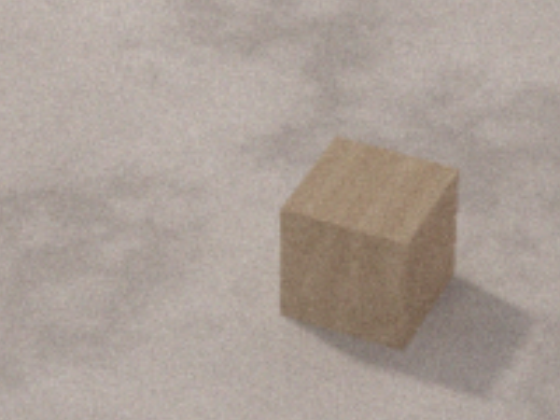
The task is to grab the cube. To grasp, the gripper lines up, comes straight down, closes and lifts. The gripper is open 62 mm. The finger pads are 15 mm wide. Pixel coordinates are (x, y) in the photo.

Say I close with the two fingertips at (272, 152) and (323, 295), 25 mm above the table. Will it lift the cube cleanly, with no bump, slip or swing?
No.
